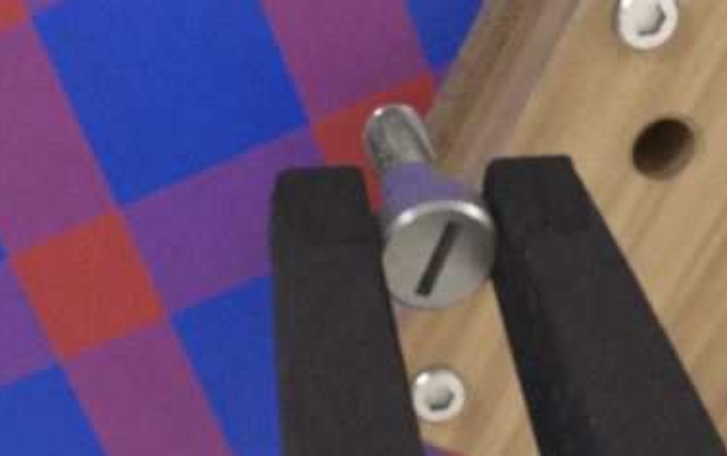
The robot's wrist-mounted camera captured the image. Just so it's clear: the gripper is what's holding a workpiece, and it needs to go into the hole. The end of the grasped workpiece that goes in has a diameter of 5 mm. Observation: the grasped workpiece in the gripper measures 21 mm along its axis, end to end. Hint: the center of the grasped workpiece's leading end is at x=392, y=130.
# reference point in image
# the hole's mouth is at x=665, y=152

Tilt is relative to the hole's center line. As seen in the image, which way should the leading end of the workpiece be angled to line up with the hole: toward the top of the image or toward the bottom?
bottom
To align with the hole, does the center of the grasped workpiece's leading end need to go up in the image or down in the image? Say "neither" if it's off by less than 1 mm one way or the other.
down
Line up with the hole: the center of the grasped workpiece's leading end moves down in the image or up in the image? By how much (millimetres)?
down, 5.0 mm
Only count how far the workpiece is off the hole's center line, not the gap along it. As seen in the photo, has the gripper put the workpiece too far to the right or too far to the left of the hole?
It has put it too far to the left.
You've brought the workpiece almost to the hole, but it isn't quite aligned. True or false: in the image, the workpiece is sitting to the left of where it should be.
True
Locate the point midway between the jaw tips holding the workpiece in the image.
x=419, y=195
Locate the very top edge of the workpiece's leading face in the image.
x=395, y=103
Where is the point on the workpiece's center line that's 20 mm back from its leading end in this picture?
x=435, y=253
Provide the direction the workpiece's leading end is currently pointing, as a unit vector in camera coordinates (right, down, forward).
[-0.03, -0.65, 0.76]
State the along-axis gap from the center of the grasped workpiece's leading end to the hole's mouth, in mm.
10.1 mm
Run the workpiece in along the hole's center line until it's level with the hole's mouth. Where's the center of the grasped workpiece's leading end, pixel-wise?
x=371, y=98
